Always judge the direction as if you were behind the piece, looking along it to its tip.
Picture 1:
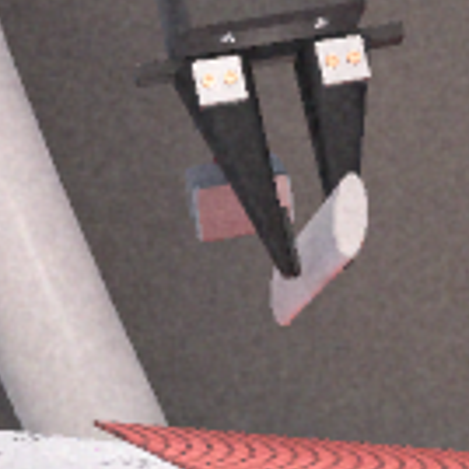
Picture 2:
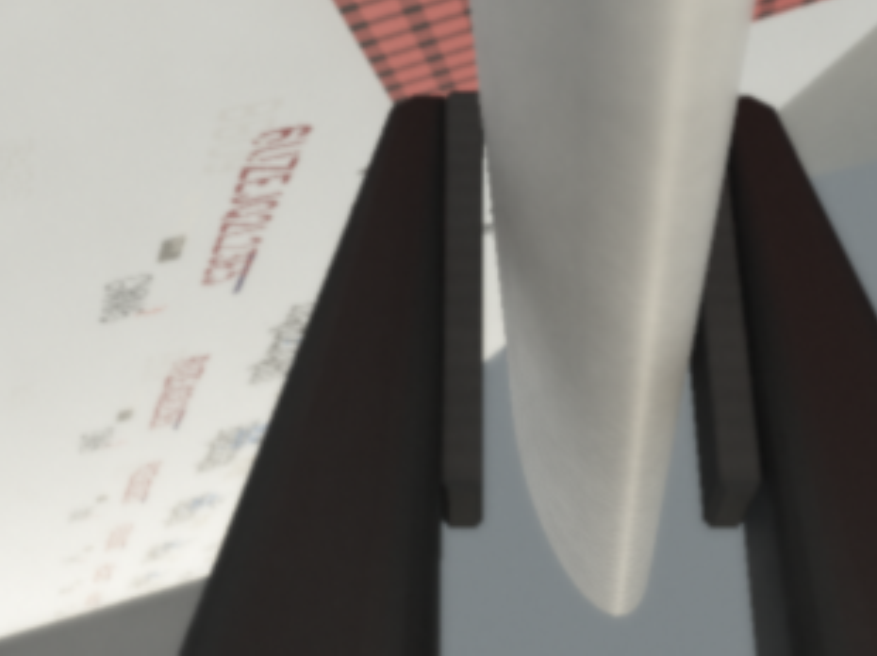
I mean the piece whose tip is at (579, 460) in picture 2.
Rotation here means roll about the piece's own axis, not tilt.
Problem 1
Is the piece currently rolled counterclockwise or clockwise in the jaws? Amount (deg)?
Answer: Counterclockwise, 15°
